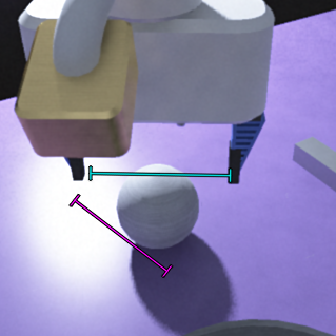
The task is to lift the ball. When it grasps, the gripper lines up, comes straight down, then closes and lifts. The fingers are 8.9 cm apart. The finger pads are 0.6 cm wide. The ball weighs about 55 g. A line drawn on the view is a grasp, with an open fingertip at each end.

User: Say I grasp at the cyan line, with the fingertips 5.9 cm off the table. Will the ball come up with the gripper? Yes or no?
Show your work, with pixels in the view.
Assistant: Open fingertips: (90, 173) and (230, 175)
Way in: clear.
Between the pads: nothing. They close 0.3 cm short of it.
Answer: No
